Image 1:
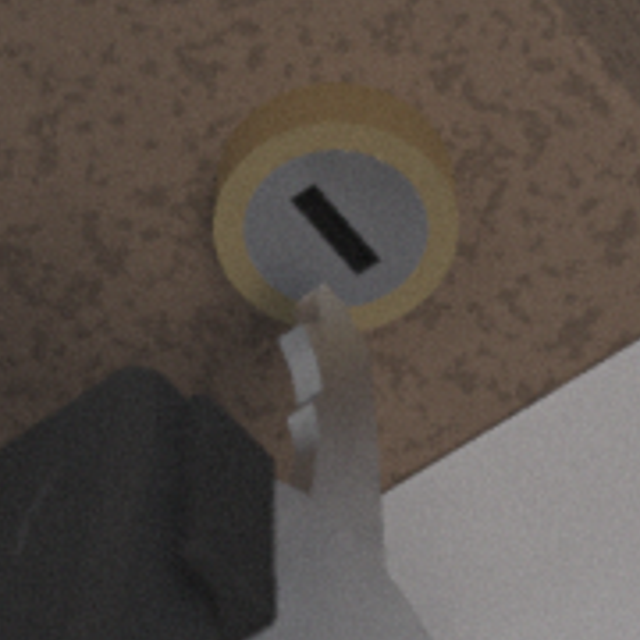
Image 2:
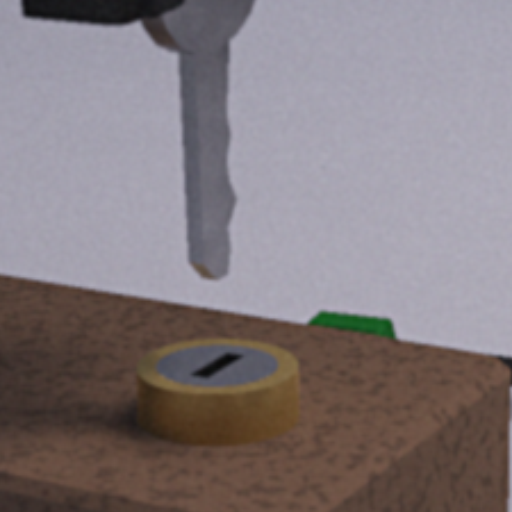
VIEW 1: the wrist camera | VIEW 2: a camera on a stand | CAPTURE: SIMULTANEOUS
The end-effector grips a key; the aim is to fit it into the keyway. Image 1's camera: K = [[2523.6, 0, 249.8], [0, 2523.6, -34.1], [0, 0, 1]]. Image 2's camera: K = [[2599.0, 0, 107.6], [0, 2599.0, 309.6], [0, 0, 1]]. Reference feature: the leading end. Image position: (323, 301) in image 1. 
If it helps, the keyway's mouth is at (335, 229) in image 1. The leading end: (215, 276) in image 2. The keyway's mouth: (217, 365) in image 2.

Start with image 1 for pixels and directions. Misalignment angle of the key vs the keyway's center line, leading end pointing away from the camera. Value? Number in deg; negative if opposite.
-1.7
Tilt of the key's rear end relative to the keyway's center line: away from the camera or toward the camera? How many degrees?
away, 1.7°
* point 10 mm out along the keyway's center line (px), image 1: (337, 300)
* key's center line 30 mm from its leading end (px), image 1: (335, 571)
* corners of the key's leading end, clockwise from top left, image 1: (301, 297), (324, 282), (345, 305), (322, 319)
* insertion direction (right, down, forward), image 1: [0.02, -0.43, 0.90]
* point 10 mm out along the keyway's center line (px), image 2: (215, 286)
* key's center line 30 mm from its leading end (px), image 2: (204, 29)
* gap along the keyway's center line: 11 mm
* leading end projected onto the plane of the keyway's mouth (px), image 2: (217, 362)
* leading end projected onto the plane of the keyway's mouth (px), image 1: (322, 225)
